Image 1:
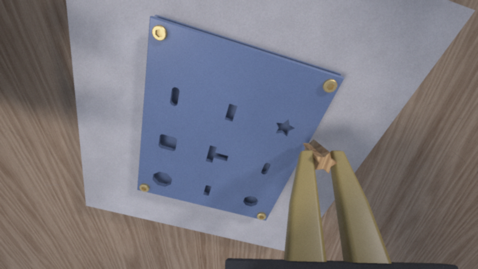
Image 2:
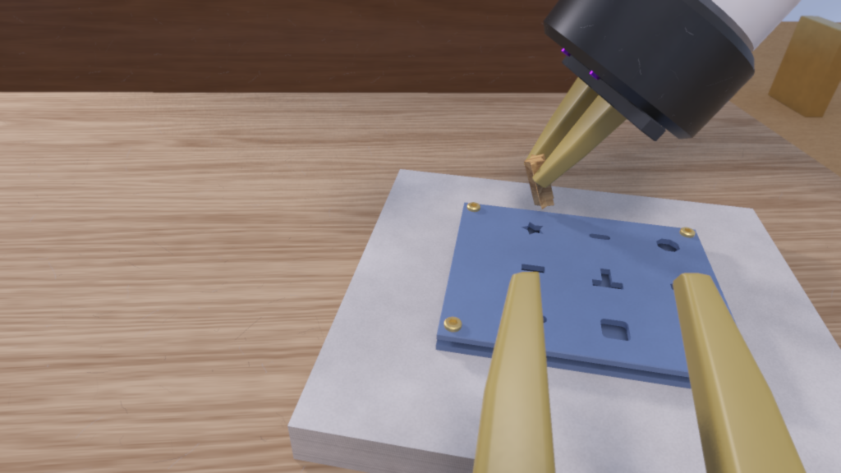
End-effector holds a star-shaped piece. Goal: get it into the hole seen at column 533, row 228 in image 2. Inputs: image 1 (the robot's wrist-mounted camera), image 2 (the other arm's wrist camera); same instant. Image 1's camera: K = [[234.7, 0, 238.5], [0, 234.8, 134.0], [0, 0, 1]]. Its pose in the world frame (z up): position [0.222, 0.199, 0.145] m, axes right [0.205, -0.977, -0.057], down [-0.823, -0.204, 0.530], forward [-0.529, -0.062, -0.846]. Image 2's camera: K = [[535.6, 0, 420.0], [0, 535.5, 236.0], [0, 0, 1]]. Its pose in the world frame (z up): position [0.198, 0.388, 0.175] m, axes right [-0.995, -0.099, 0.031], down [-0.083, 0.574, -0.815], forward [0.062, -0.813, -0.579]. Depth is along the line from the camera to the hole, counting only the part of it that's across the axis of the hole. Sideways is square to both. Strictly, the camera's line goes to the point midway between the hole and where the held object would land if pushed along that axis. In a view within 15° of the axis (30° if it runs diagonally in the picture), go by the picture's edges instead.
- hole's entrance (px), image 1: (284, 128)
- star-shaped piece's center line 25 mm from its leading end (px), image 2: (535, 162)
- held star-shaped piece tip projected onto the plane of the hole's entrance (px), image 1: (308, 143)
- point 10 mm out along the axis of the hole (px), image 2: (536, 211)
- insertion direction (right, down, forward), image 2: [-0.03, 0.81, 0.58]
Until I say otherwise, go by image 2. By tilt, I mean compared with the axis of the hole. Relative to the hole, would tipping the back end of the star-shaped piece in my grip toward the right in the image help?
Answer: Yes
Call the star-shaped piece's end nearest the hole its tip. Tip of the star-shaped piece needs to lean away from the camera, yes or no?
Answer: No
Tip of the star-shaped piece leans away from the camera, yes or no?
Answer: Yes
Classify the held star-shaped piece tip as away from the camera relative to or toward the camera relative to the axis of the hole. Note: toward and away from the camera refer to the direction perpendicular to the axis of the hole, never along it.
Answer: away
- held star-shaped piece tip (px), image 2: (545, 203)
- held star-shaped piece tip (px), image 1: (310, 148)
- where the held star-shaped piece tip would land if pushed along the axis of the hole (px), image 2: (543, 211)
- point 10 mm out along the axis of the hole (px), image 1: (286, 137)
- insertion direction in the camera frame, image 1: [0.06, -0.53, 0.85]
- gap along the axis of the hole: 4.7 mm
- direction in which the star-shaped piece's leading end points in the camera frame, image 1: [0.03, -0.20, 0.98]
